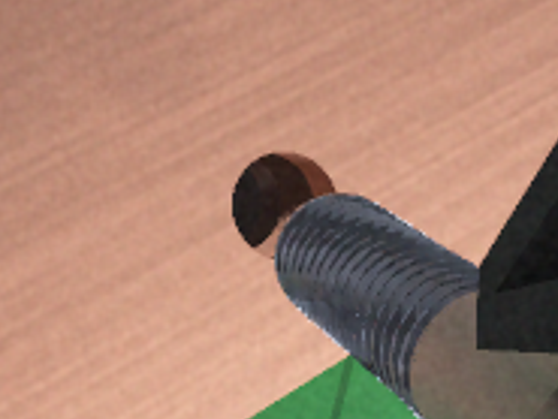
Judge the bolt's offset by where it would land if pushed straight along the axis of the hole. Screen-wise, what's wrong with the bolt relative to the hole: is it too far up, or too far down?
It's too far down on the screen.
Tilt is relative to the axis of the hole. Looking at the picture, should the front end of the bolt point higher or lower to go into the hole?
lower
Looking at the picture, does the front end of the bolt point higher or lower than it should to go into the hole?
higher
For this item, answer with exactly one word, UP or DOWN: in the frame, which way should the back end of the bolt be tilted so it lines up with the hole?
UP
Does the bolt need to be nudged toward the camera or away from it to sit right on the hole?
Away from it
